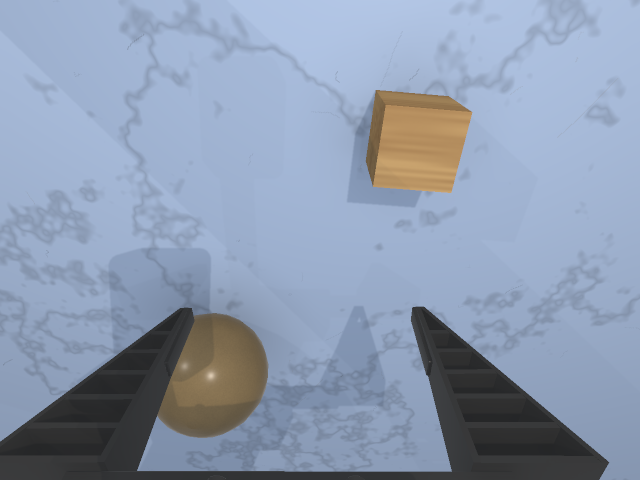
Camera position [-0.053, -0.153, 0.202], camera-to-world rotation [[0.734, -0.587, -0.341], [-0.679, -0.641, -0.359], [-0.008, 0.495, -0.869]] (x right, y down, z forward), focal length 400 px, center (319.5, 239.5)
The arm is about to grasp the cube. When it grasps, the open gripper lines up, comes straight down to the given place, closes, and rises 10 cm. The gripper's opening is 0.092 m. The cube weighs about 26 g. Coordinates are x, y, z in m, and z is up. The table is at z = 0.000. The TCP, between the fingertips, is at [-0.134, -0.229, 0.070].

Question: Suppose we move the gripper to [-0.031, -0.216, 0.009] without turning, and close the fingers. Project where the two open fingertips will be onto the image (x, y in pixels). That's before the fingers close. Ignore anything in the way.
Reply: [350, 91] and [553, 88]

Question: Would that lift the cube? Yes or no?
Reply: No

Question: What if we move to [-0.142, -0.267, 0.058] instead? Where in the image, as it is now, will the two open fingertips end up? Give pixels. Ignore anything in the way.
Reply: [252, 351] and [440, 350]

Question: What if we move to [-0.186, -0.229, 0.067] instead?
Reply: [126, 367] and [320, 367]

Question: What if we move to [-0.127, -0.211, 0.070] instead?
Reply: [169, 280] and [398, 278]

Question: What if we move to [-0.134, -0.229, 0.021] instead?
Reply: [219, 253] and [393, 252]
